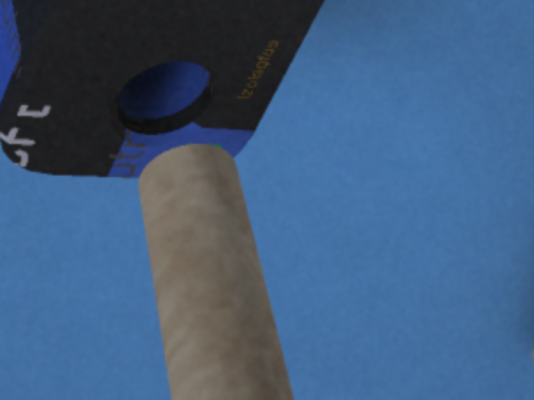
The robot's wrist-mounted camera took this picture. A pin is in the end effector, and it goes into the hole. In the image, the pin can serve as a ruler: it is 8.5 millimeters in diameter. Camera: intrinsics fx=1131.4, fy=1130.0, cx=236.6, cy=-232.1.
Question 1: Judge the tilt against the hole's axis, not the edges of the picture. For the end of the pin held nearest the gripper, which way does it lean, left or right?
left
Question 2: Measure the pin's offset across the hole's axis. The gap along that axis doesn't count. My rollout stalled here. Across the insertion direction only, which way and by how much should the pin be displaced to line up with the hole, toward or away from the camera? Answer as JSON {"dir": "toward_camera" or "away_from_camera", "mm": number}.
{"dir": "away_from_camera", "mm": 2.6}
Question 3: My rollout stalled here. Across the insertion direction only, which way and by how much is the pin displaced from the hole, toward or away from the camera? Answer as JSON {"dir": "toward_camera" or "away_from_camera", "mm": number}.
{"dir": "toward_camera", "mm": 2.6}
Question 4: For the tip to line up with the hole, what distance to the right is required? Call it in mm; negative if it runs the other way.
0.3
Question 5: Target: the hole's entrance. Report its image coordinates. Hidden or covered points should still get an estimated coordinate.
(167, 104)
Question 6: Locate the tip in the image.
(187, 178)
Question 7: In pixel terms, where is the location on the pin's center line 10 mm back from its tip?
(209, 284)
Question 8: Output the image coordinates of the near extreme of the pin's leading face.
(177, 146)
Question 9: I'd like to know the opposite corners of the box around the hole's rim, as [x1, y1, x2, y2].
[117, 66, 216, 140]
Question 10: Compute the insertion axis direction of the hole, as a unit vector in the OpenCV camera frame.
[-0.29, -0.51, 0.81]
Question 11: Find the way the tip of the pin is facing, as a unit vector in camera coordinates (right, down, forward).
[-0.20, -0.52, 0.83]
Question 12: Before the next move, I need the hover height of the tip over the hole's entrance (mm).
10.5
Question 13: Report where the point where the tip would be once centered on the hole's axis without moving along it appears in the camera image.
(196, 195)
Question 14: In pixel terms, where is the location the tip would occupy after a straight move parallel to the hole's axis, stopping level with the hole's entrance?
(159, 87)
